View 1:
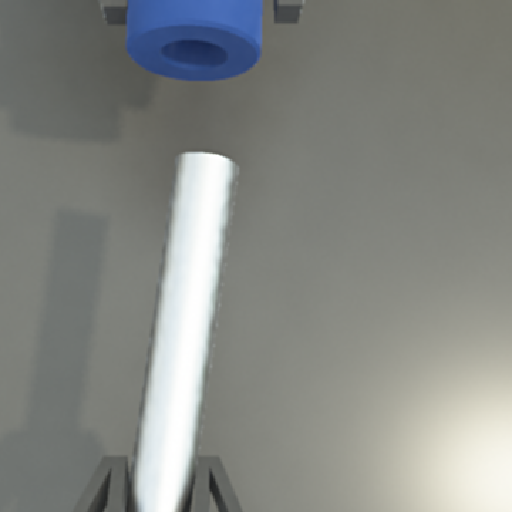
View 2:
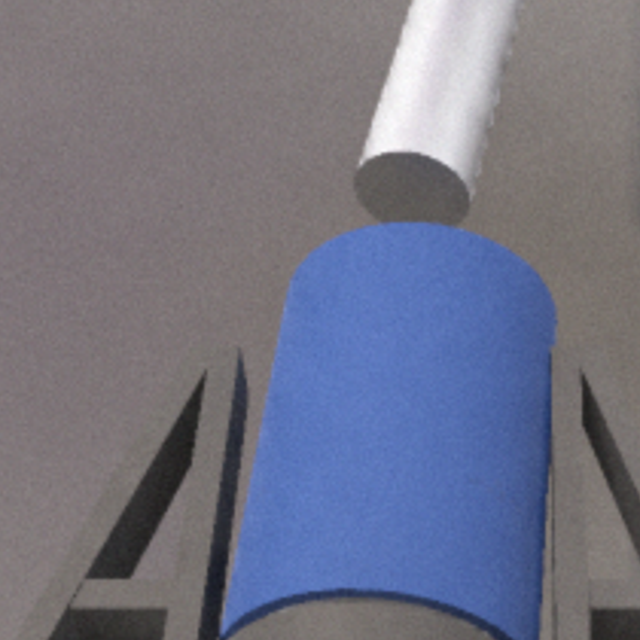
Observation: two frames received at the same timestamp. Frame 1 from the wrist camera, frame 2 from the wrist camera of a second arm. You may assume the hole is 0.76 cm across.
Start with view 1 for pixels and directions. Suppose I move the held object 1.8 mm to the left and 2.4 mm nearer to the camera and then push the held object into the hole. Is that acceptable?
Not yet. Tilt the held object's rear end 6° to the right, pivoting on its tip. Then make that move, and slide it straight in.
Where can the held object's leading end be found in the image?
(207, 164)
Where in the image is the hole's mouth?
(193, 55)
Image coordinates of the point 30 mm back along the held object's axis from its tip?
(169, 425)
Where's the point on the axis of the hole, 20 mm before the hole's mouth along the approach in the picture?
(188, 233)
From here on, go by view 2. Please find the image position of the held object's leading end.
(412, 193)
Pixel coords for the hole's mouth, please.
(422, 310)
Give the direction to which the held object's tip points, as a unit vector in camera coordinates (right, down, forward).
[-0.17, 0.72, -0.67]
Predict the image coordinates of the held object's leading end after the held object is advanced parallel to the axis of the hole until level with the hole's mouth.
(392, 337)
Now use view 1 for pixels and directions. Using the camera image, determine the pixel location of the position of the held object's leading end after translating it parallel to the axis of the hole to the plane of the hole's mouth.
(209, 65)
